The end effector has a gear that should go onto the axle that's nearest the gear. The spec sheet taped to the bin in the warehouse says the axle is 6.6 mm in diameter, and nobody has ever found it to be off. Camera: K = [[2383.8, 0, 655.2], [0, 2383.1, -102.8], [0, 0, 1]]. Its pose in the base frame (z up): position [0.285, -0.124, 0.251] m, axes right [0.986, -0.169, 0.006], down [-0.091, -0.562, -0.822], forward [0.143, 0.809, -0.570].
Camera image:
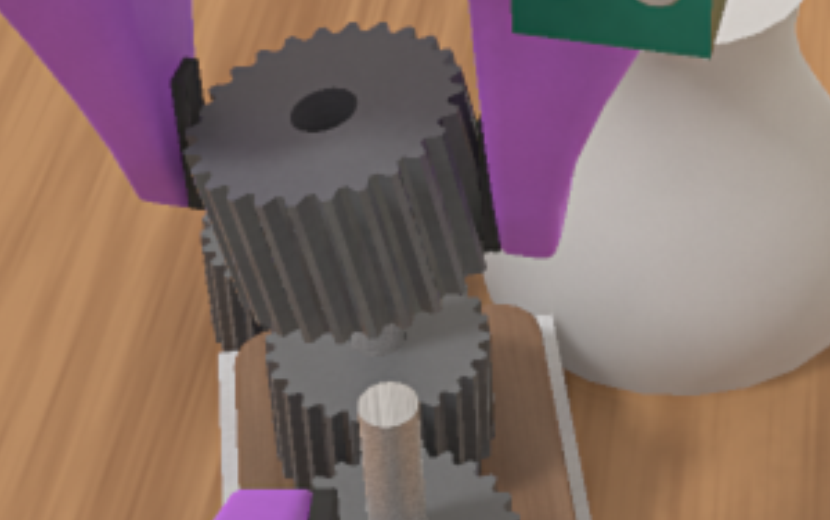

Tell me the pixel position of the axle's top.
(388, 404)
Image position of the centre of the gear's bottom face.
(368, 244)
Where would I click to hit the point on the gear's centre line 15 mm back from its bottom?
(331, 132)
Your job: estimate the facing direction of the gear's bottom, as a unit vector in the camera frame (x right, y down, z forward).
[0.18, 0.82, 0.55]
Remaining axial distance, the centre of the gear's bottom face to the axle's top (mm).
25 mm
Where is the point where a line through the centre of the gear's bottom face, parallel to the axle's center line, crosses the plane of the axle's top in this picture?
(383, 416)
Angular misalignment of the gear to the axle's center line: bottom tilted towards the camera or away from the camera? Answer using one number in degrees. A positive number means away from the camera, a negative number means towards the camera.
-3
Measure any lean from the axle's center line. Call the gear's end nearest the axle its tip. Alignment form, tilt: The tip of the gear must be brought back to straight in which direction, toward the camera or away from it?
The tip must be brought back 3° away from the camera.
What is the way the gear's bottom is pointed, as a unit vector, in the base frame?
[0.18, -0.05, -0.98]
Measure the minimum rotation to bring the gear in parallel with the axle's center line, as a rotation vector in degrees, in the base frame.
[3, 10, 0]
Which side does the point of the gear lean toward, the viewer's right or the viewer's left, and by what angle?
The viewer's right, 11°
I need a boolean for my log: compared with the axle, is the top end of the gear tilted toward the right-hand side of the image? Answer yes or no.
no
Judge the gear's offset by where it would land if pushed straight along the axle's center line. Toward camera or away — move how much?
2 mm away from the camera.
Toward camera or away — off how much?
2 mm toward the camera.
